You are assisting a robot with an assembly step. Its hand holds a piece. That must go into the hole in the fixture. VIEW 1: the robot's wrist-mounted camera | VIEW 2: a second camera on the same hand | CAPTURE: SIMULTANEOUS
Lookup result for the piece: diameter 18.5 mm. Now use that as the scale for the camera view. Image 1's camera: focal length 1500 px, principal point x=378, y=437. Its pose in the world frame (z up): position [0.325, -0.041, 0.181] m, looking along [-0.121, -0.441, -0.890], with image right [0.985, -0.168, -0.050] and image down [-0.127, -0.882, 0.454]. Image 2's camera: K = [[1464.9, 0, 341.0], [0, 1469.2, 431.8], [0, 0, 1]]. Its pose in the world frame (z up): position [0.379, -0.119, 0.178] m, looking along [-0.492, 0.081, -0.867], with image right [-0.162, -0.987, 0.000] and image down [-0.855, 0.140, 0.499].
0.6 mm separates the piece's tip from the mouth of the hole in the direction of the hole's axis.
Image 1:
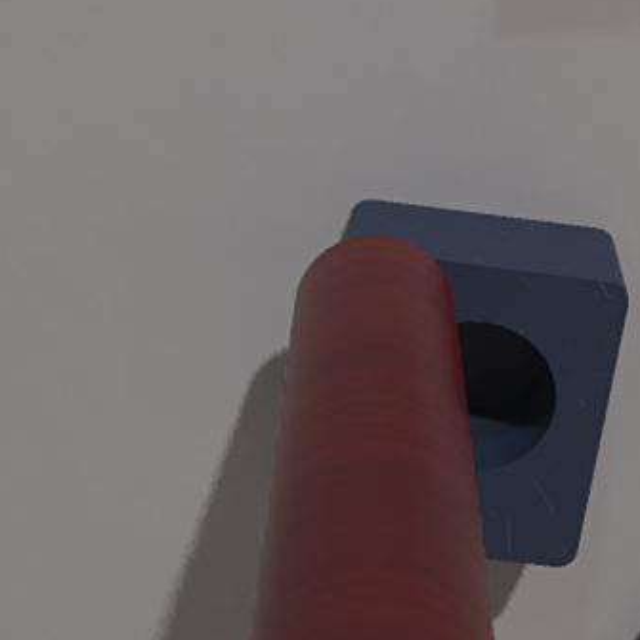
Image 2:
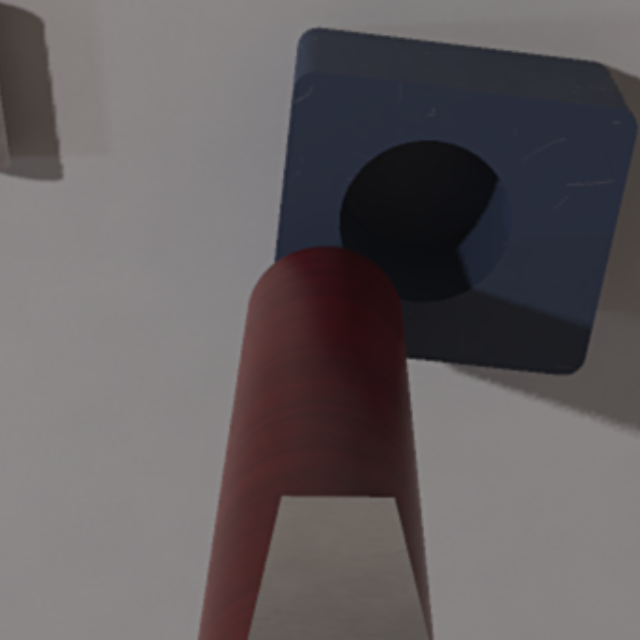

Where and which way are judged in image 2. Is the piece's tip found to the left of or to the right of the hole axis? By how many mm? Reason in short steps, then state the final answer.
Tip at x=324, y=317, hole at x=425, y=223
Gap along the axis ≈ 0.6 mm
Pushed straight in, it lands at x=324, y=315
Its miss has a component of 104.7 px left
Scale that way ≈ 8.51 px/mm
Offset = 104.7 / 8.51 = 12.3 mm
=> Left, 12.3 mm

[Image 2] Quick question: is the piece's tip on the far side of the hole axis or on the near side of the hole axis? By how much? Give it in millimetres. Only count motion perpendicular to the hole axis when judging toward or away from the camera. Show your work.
Image 2: tip at x=324, y=317, hole at x=425, y=223
Image 1: tip at x=374, y=308, hole at x=472, y=398
Let g be the gap along the axis, d the offset away from image 2's camera, and s the offset to the right in image 2
s ≈ -12.3 mm
In image 2 it looks 9.3 mm out along the axis: 0.38 g + 0.92 d + 0.09 s = 9.3
In image 1 it looks -10.6 mm out along the axis: 0.43 g + 0.02 d + 0.9 s = -10.6
Solving: g = 0.6 mm, d = 11.1 mm
=> Far side, 11.1 mm

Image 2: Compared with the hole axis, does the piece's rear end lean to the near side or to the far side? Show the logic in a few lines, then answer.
Tip at x=324, y=317
30 mm back along its center line: x=321, y=432
If it were straight, that would be at x=321, y=445
The difference has a component of 12.9 px to the near side
At about 8.58 px/mm, that's 12.9 / 8.58 = 1.5 mm
Its rear end leans asin(1.5 / 30) = 3° that way, so its tip points to the far side
=> Near side

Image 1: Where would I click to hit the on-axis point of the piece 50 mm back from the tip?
x=372, y=526

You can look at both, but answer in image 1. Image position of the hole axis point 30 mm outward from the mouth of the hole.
x=474, y=525

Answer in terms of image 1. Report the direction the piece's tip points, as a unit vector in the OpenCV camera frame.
[0.00, -0.45, 0.89]

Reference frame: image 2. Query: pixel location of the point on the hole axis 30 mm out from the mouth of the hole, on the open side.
x=440, y=339

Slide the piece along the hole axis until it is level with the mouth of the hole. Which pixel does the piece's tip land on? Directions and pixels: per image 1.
x=374, y=306

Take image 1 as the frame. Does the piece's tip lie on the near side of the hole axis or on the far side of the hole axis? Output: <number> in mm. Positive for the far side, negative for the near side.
-11.1

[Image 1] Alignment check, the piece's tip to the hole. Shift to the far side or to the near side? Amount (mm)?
Far side, 11.1 mm
